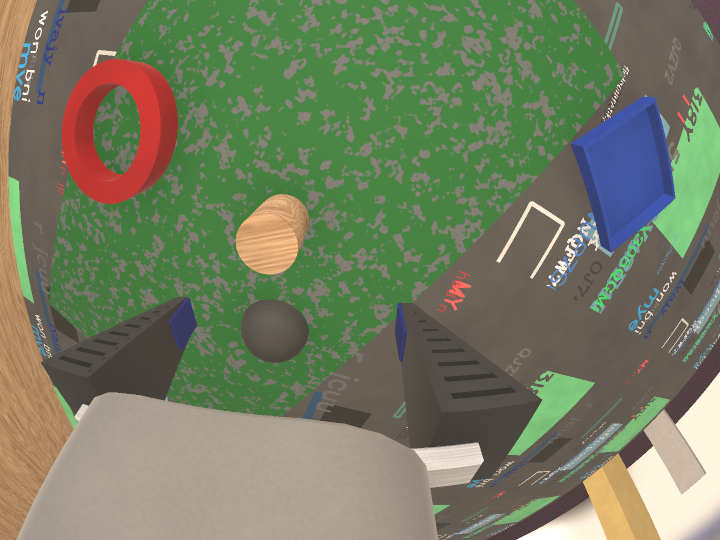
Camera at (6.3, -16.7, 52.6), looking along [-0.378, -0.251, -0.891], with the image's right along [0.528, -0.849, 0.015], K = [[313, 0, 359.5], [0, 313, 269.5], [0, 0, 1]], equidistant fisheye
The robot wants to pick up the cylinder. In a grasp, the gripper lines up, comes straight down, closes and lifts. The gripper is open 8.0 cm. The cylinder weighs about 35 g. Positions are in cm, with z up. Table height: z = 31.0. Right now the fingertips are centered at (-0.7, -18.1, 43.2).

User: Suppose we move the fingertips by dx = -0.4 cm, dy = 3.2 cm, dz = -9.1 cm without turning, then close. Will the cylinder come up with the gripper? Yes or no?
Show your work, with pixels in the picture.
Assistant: Open fingertips: (211, 213) and (332, 211)
Their height above the table: 3.2 cm
Way in: clear.
The fingers overlap it by 1.7 cm from their tips.
Width at the pads: 3.4 cm
Once gripped, the pads press on it about 15° from head-on.
Weight: about 35 g
Center of mass: (275, 231), 1.5 cm horizontally from the middle of where it's gripped
The pads can hold that.
Answer: Yes
